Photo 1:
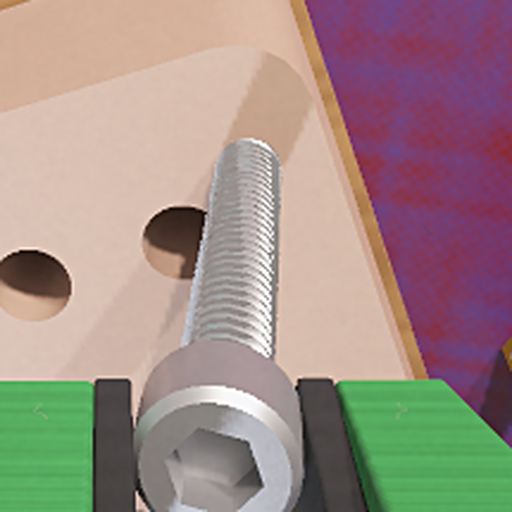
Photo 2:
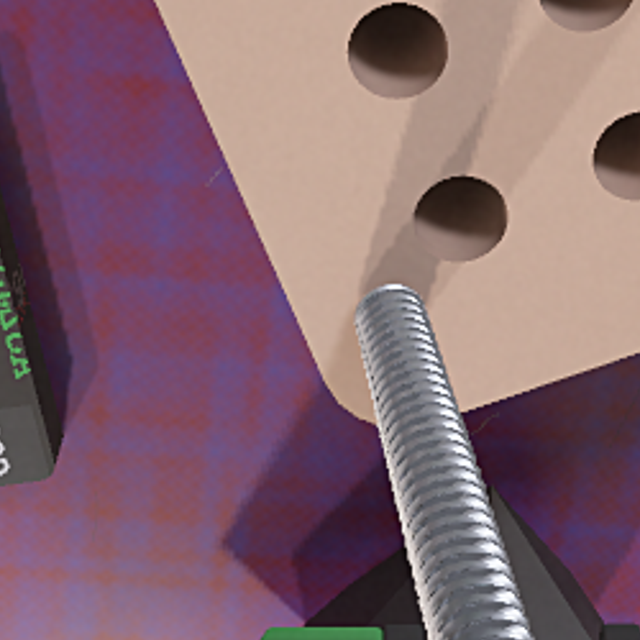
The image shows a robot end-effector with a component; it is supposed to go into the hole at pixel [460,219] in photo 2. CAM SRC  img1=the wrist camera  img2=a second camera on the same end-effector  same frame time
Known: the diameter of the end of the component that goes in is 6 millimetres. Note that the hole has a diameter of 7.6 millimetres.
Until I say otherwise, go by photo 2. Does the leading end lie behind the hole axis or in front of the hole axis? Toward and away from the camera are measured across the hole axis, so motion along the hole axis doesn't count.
Behind

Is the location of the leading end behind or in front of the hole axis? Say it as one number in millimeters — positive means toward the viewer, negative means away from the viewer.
-6.7

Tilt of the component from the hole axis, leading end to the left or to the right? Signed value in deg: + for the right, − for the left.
-4

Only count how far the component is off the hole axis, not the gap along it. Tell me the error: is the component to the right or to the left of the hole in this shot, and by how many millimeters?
To the left, 7.0 millimeters

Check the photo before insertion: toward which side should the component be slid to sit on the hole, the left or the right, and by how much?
The right, 7.0 mm

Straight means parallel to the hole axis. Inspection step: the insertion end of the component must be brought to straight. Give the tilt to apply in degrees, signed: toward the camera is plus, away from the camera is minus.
-6°

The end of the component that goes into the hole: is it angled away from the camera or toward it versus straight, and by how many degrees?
Toward the camera, 6°

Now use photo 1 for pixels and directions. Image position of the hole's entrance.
(183, 243)

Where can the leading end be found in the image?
(248, 168)

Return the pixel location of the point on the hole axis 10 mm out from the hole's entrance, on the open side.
(182, 303)

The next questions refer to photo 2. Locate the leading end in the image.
(389, 312)

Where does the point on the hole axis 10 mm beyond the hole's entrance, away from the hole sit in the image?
(477, 279)

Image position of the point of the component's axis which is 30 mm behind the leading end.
(467, 590)

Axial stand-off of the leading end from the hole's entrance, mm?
0.5 mm

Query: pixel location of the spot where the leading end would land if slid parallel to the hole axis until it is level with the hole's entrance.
(389, 309)

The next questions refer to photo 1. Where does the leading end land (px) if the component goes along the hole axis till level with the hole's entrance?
(248, 166)
